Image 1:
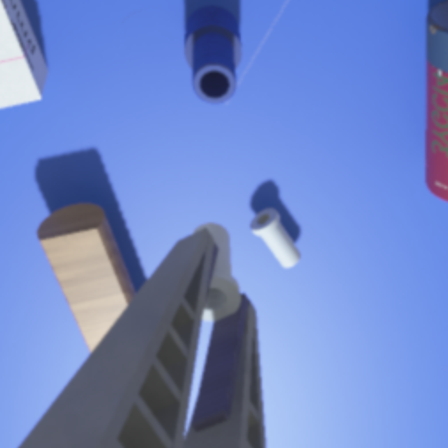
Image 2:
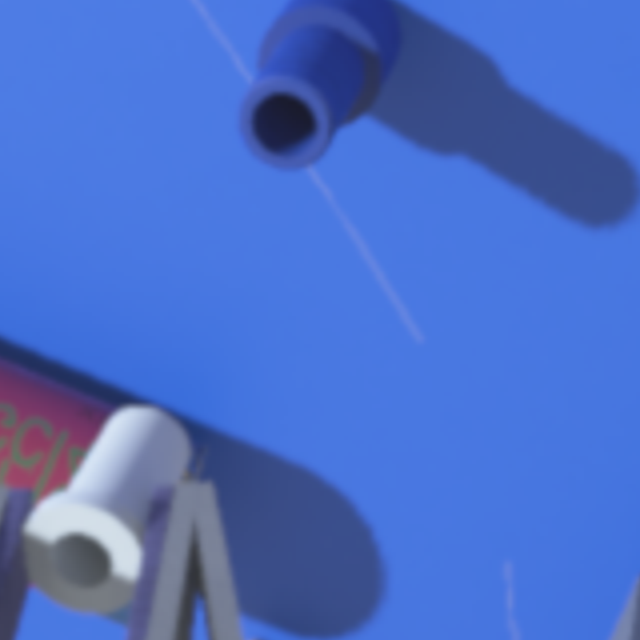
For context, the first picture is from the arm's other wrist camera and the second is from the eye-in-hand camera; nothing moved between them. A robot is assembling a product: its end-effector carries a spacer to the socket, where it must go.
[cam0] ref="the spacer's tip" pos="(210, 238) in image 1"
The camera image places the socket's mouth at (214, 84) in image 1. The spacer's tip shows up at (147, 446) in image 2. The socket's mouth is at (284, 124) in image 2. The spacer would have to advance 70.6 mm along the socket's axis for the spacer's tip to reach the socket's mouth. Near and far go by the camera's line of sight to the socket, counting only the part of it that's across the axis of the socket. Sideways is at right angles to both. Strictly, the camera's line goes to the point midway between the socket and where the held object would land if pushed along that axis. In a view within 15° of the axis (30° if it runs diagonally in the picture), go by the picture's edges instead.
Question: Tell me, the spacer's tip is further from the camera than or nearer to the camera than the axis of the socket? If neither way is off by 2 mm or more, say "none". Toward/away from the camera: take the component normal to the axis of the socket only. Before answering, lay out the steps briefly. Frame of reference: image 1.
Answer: Image 1: tip at (210, 238), socket at (214, 84)
Image 2: tip at (147, 446), socket at (284, 124)
Let g be the gap along the axis, d the offset away from image 1's camera, and s the offset to the right in image 1
s ≈ -1.8 mm
In image 1 it looks 26.7 mm out along the axis: 0.43 g + 0.9 d + 0.01 s = 26.7
In image 2 it looks 4.3 mm across the axis (right is positive): -1.0 d + 0.08 s = 4.3
Solving: g = 71.4 mm, d = -4.4 mm
=> nearer
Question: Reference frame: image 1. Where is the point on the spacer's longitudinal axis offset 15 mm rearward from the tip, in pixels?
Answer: (211, 290)
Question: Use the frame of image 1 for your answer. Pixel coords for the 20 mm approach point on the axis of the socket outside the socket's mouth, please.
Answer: (216, 124)
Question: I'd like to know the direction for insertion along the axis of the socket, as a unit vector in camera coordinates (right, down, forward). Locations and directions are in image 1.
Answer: [-0.12, -0.62, 0.78]
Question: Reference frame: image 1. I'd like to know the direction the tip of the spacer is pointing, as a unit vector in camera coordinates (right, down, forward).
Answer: [-0.12, -0.62, 0.78]
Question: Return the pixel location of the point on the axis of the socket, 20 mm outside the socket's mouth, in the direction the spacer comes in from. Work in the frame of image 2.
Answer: (239, 195)
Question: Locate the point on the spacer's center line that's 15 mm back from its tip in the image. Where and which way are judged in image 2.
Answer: (91, 543)
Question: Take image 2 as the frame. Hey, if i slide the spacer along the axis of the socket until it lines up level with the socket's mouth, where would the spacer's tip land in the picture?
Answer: (327, 131)
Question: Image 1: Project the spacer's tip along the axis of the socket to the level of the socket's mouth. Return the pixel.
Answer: (206, 67)
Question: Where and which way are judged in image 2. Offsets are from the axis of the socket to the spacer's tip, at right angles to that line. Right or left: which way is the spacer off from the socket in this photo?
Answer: It's off to the right.
